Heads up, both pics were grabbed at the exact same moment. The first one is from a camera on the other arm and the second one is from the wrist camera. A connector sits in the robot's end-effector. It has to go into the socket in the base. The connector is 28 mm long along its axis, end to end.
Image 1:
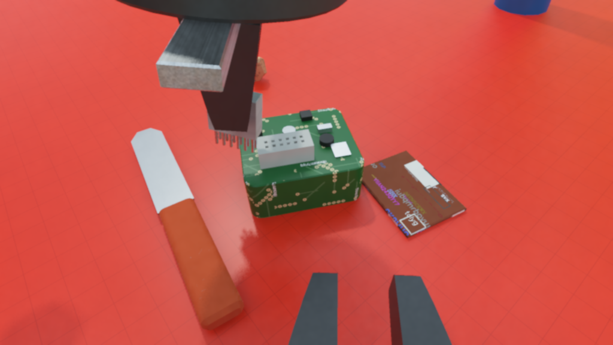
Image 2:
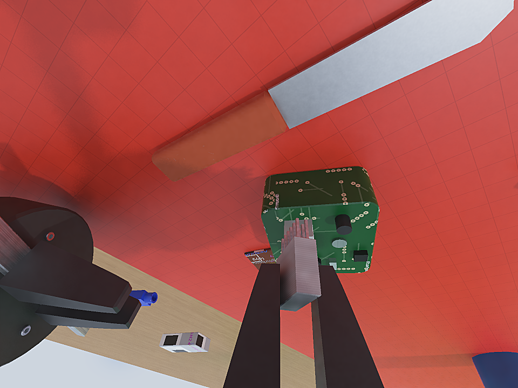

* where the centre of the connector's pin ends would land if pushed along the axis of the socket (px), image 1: x=237, y=150

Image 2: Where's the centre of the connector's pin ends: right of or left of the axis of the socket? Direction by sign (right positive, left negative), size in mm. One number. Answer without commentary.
-3

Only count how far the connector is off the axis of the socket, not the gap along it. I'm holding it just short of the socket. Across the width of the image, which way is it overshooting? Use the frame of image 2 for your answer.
To the left.
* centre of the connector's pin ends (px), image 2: x=293, y=230
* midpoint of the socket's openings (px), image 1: x=284, y=141

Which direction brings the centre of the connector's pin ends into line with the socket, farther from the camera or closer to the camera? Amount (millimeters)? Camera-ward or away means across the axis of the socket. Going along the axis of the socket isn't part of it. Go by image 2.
farther, 22 mm

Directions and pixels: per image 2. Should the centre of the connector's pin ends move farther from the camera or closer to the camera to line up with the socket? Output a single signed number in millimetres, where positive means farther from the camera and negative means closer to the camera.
22
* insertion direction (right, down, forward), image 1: [0.02, 0.70, 0.71]
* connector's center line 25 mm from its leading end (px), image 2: x=296, y=294
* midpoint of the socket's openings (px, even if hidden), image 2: x=301, y=253

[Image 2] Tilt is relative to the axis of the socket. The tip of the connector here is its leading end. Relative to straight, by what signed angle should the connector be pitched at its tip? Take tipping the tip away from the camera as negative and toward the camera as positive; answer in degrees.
-8°

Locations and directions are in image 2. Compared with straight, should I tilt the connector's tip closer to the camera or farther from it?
Farther from the camera.
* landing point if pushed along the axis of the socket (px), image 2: x=293, y=224
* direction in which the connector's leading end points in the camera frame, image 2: [0.06, -0.78, 0.62]

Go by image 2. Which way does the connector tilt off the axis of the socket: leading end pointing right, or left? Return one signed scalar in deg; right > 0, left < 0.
-2

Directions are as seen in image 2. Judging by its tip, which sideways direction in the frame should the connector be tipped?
Right
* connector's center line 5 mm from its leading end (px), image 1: x=235, y=136
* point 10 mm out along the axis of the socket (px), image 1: x=282, y=125
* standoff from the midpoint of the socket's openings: 3 mm

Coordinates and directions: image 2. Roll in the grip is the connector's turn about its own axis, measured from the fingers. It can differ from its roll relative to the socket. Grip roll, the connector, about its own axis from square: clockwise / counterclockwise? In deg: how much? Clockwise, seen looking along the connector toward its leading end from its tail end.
clockwise, 16°

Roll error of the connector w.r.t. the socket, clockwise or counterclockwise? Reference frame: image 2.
clockwise

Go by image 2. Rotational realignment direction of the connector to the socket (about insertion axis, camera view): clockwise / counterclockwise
counterclockwise
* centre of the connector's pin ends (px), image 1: x=236, y=145
